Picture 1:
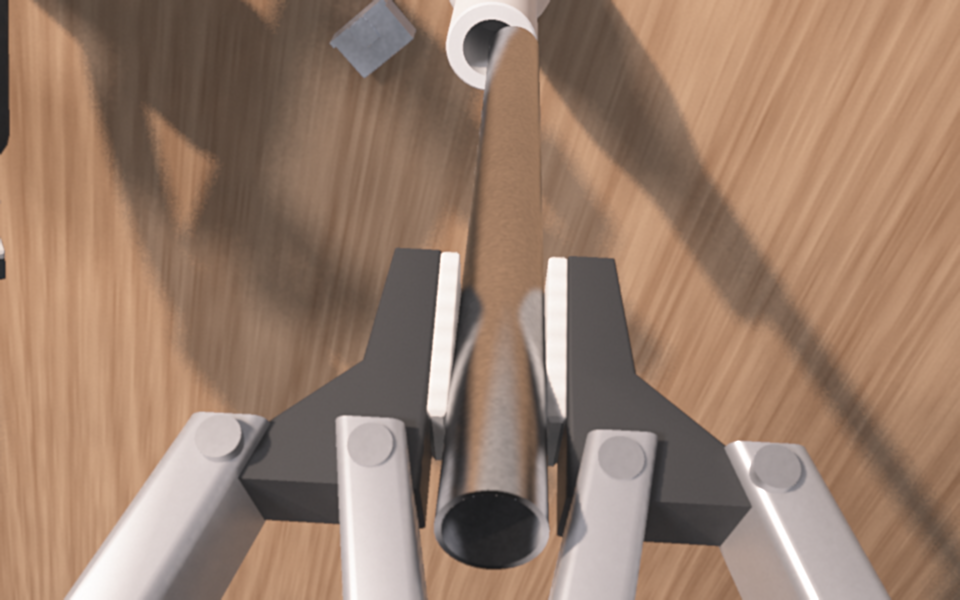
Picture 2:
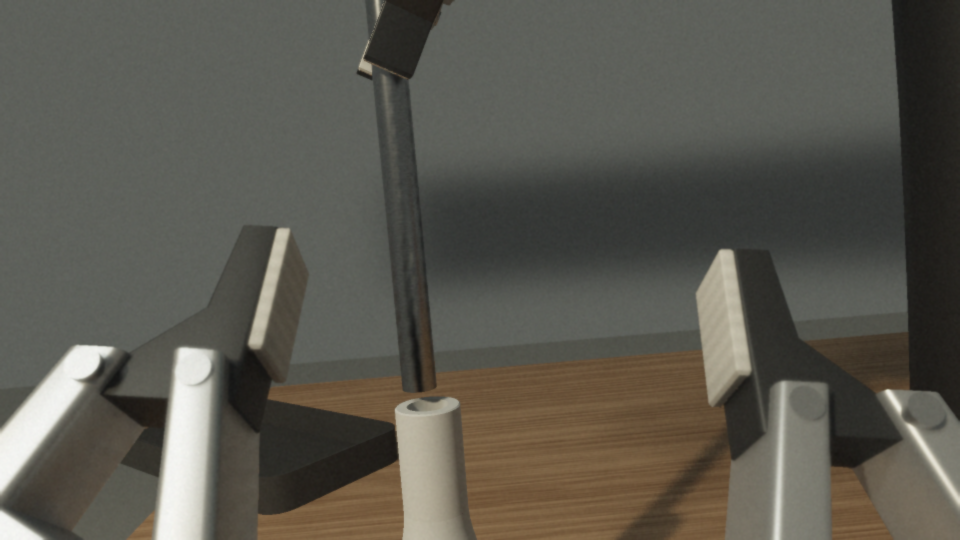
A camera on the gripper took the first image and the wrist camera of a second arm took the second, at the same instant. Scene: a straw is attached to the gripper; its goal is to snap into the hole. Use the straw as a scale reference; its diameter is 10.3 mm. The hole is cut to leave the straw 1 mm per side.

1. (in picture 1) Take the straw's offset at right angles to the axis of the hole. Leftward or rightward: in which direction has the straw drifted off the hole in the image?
Rightward
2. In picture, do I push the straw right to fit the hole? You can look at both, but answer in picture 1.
No
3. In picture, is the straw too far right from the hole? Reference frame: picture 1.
Yes
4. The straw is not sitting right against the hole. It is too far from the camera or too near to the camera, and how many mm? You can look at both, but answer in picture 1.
Too near to the camera, by 1.3 mm.
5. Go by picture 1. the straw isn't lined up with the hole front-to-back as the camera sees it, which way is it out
forward, toward the camera
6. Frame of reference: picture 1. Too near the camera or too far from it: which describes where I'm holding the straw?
Too near the camera.
